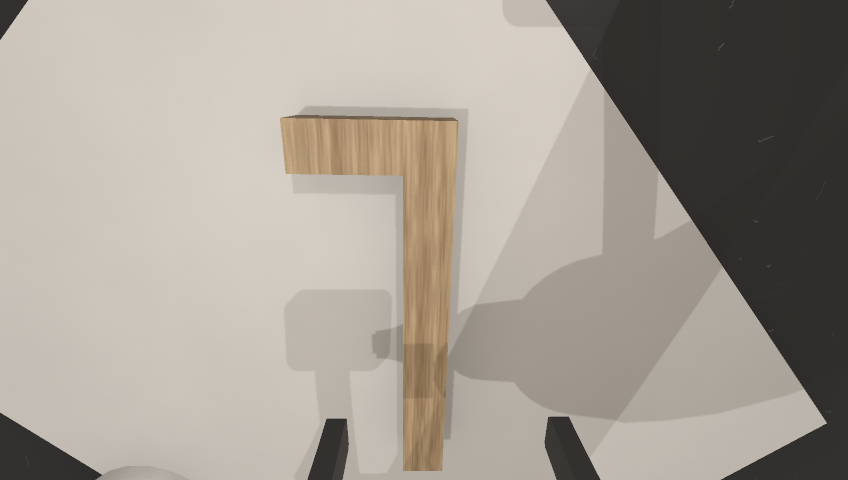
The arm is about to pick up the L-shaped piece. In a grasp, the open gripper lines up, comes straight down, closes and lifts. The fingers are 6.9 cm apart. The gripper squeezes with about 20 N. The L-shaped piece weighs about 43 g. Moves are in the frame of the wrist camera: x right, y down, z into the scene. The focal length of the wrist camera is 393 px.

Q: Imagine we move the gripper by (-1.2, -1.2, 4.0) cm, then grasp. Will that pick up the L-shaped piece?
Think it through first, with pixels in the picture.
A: Open fingertips: (338, 361) and (492, 360)
Their height above the table: 0.8 cm
Way in: clear.
The fingers overlap it by 1.1 cm from their tips.
Width at the pads: 1.8 cm
Once gripped, the pads press on it head-on.
Weight: about 43 g
Center of mass: (411, 283), 4.0 cm horizontally from the middle of where it's gripped
The pads can hold that.
Answer: Yes

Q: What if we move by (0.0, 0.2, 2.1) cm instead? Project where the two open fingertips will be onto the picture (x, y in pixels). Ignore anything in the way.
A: (357, 411) and (530, 410)

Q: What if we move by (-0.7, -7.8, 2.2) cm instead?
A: (341, 211) and (512, 211)

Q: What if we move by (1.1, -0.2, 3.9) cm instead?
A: (388, 383) and (542, 382)

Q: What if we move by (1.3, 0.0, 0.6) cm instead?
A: (386, 423) and (577, 421)

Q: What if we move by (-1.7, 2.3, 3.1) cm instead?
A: (321, 449) and (482, 447)
